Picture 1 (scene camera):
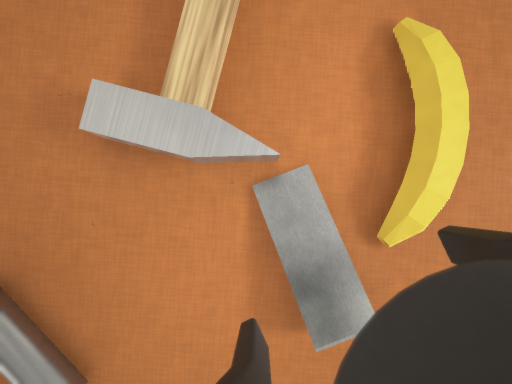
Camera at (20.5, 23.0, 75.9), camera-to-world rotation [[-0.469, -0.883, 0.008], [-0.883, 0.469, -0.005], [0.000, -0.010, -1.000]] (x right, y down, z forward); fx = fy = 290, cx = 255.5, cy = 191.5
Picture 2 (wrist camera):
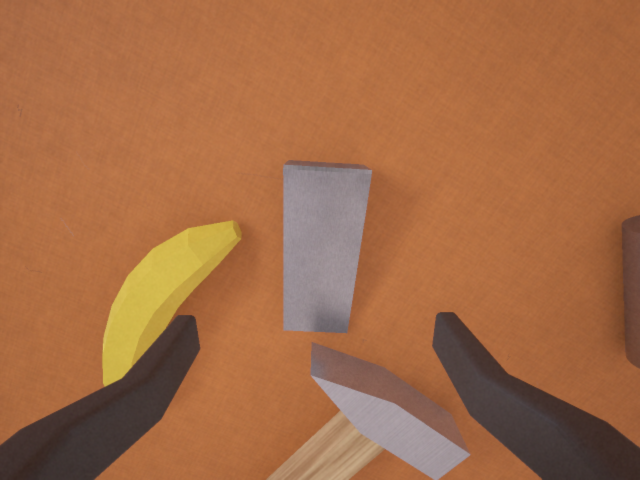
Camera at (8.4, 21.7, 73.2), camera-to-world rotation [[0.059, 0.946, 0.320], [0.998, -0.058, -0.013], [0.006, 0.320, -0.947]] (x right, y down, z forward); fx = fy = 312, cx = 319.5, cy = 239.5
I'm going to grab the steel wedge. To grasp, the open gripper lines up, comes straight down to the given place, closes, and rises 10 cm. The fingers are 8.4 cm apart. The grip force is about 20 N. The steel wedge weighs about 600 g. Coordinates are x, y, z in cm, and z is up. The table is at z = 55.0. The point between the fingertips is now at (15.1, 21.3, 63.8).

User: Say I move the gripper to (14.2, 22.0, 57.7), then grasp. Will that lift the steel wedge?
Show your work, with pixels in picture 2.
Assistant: Open fingertips: (251, 249) and (409, 247)
Their height above the table: 2.7 cm
Way in: clear.
Between the pads: nothing. They close 0.5 cm short of it.
Answer: No

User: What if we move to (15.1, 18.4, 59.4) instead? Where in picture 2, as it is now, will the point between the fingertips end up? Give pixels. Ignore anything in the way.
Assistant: (258, 282)

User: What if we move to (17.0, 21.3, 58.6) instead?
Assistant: (318, 304)

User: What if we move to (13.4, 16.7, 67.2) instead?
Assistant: (117, 368)
